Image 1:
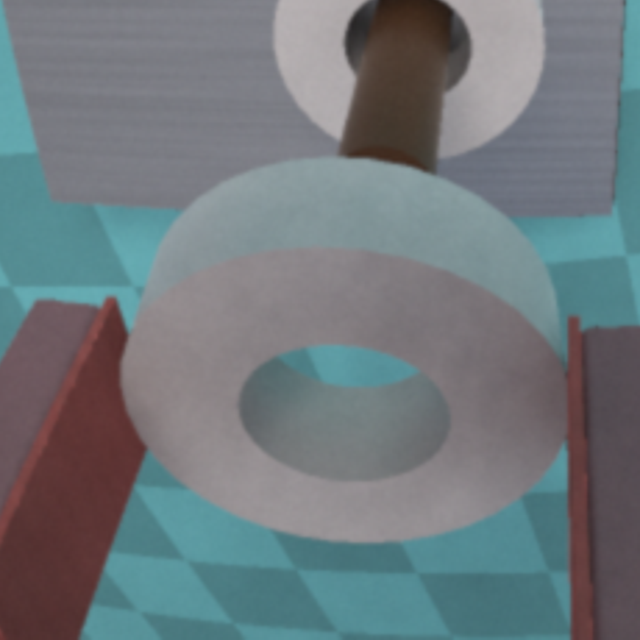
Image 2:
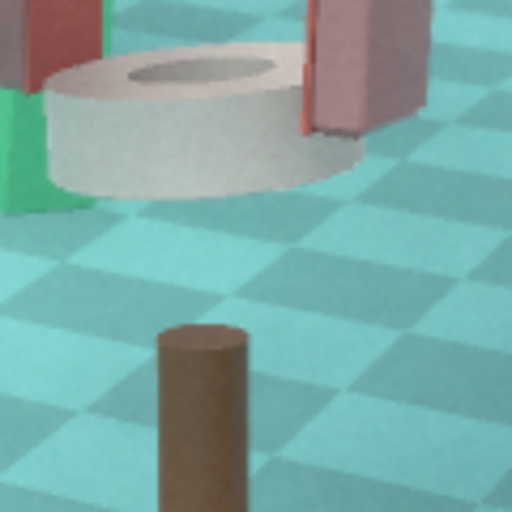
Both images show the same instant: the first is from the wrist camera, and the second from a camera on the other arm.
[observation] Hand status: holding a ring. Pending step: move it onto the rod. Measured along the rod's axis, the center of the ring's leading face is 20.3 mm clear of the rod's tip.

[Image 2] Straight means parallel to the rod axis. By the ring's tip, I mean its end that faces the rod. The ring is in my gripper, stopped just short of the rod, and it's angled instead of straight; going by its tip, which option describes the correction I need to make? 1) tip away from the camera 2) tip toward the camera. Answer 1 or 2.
1
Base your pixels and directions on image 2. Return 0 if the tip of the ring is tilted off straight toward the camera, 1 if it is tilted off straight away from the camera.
0
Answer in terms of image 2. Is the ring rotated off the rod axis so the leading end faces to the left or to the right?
Right
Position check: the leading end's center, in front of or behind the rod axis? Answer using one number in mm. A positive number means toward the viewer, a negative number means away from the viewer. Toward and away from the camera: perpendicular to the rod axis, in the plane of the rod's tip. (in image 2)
0.7
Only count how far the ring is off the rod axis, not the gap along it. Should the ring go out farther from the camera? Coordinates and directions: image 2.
Yes
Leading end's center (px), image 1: [351, 322]
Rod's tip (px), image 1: [382, 189]
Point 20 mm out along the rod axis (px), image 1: [360, 324]
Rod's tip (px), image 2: [203, 336]
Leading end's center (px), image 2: [205, 167]
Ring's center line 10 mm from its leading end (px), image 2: [201, 79]
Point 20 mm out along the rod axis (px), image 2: [202, 168]
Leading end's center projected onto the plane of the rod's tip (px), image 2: [206, 338]
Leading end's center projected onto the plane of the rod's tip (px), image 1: [375, 186]
